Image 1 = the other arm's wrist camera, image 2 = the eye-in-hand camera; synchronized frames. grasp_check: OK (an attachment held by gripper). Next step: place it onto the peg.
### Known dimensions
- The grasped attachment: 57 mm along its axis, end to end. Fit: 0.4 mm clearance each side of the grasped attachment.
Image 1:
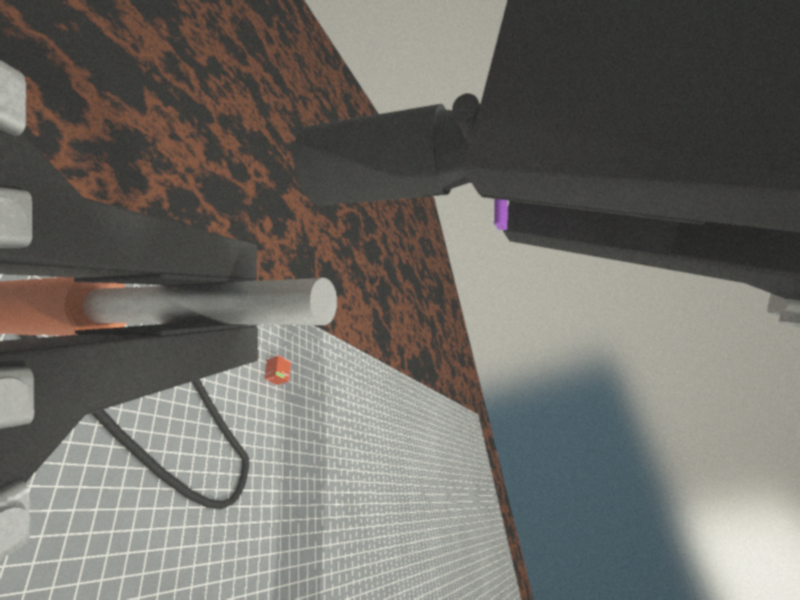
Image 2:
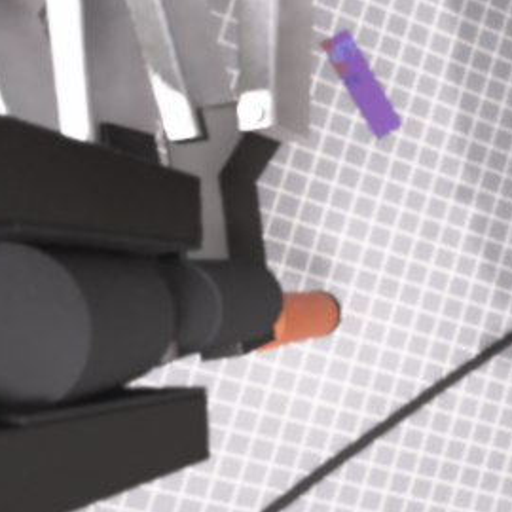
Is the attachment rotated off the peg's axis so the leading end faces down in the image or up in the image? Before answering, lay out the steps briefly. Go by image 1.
Leading end at (315, 166)
20 mm back along its center line: (416, 154)
If it were straight, that would be at (415, 149)
The difference has a component of 4.9 px down in the image
At about 6.22 px/mm, that's 4.9 / 6.22 = 0.8 mm
Its back end leans asin(0.8 / 20) = 2° that way, so its leading end points up in the image
Answer: up

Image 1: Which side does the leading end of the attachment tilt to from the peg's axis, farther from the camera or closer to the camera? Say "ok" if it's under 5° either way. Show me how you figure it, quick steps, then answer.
If it were straight, the attachment would be seen about 57° from end-on
It's seen about 58° from end-on
Its back end leans 58 - 57 = 1° farther from the camera, so its leading end points closer to the camera
Answer: ok

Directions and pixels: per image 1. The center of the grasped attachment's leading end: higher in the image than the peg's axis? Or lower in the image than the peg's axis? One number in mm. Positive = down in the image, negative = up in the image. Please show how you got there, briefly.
Leading end at (315, 166), peg at (324, 301)
Gap along the axis ≈ 1.0 mm
Pushed straight on, it lands at (310, 167)
Its miss has a component of 134.5 px up in the image
Scale that way ≈ 5.27 px/mm
Offset = 134.5 / 5.27 = 25.5 mm
Answer: -25.5
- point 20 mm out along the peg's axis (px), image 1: (419, 299)
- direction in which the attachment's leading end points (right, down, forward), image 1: [-0.93, -0.01, 0.36]
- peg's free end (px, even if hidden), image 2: (113, 340)
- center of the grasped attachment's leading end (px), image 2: (245, 299)
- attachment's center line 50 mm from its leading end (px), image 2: (58, 323)
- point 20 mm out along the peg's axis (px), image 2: (40, 350)
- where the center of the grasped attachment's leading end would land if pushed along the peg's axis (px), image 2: (247, 299)
